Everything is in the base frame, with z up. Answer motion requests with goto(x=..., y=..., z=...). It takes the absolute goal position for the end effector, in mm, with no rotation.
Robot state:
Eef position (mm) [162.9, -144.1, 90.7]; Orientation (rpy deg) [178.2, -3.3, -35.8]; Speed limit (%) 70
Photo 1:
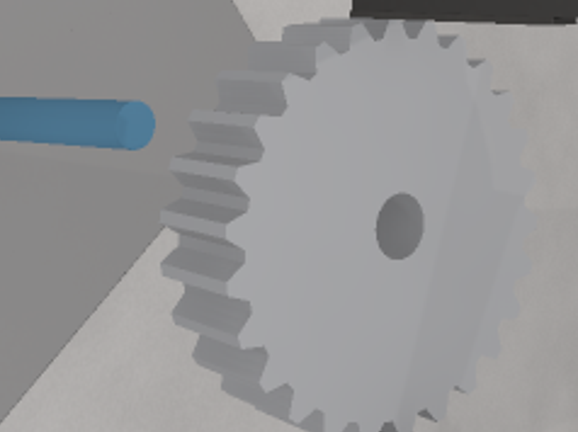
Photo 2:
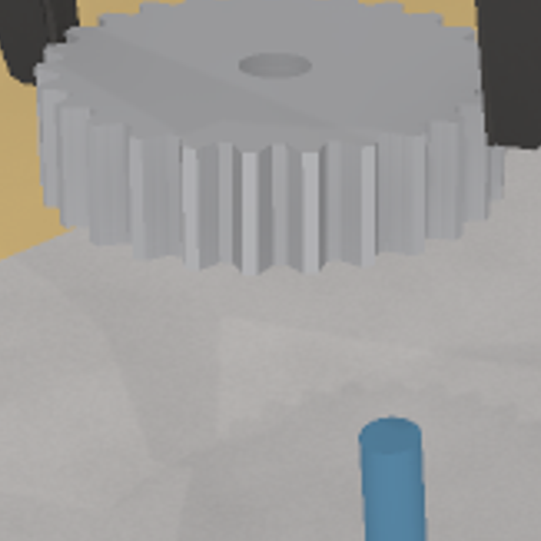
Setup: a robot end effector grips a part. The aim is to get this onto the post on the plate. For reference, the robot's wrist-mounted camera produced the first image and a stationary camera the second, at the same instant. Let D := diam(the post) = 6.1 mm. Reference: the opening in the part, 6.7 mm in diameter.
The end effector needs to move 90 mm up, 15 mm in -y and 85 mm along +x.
goto(x=247.9, y=-159.1, z=180.7)
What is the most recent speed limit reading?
70%
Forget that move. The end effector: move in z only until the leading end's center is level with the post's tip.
goto(x=162.9, y=-144.1, z=61.3)
